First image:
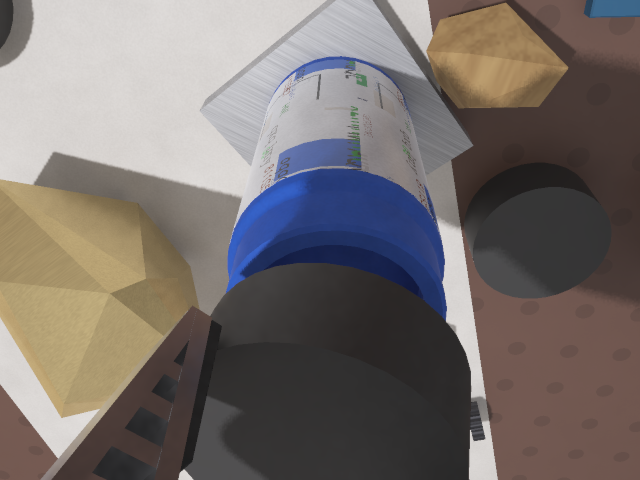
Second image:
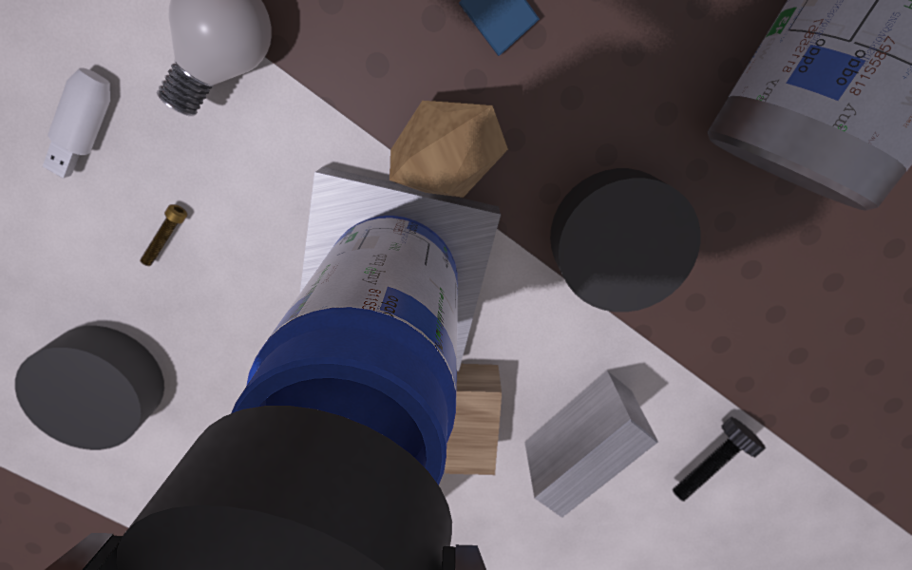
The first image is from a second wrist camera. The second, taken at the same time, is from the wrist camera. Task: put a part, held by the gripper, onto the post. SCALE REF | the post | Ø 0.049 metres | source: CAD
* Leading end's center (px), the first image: [333, 370]
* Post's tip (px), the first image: [334, 320]
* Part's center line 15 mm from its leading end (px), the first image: [316, 432]
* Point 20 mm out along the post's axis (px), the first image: [333, 390]
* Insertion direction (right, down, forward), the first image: [0.03, -0.55, 0.83]
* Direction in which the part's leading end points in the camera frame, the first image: [0.22, -0.55, 0.81]
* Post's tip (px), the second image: [336, 455]
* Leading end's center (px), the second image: [319, 507]
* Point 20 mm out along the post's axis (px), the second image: [313, 527]
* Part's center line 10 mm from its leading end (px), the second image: [298, 554]
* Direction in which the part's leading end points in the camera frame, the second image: [0.16, -0.51, 0.85]
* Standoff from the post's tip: 15.0 mm
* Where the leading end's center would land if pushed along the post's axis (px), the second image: [335, 455]
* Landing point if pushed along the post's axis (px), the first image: [334, 320]

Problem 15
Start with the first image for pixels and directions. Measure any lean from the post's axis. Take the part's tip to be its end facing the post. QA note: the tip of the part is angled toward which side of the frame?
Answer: Right

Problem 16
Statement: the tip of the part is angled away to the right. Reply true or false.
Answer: true

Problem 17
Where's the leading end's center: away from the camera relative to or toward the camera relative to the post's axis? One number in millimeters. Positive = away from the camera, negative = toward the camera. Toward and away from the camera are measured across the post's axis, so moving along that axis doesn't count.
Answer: 0.0

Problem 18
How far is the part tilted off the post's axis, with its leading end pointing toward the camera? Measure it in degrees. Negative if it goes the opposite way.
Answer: 1

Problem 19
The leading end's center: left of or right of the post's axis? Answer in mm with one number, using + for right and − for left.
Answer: 0.0
